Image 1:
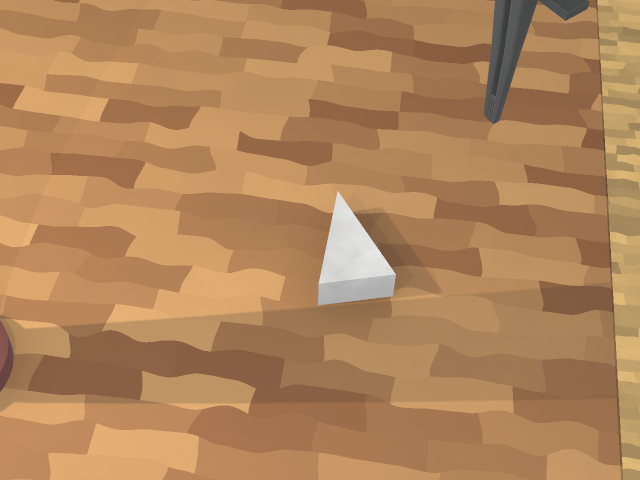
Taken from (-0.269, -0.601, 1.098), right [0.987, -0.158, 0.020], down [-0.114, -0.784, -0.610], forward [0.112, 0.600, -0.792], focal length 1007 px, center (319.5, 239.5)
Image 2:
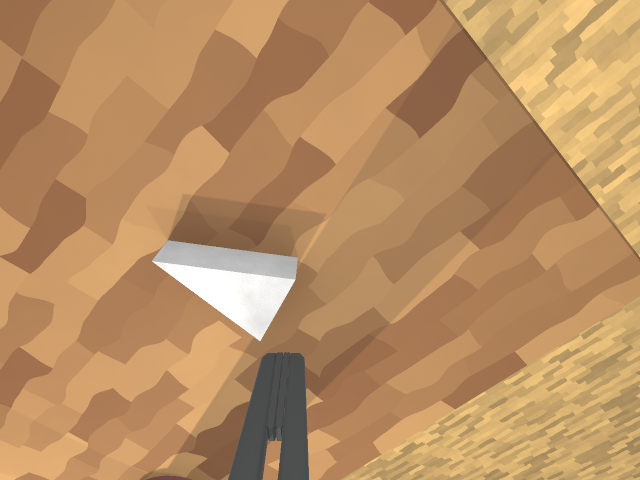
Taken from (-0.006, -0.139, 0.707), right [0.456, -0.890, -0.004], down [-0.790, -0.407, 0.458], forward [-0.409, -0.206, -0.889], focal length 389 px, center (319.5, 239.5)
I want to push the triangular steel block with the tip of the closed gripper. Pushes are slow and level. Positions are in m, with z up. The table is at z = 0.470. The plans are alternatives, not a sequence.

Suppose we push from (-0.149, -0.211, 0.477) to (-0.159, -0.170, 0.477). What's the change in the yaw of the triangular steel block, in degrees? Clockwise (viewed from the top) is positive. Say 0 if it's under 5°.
0

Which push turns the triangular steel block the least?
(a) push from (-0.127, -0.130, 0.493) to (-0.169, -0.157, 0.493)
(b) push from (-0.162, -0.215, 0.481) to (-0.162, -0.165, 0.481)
(b)

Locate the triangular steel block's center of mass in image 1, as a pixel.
(349, 259)
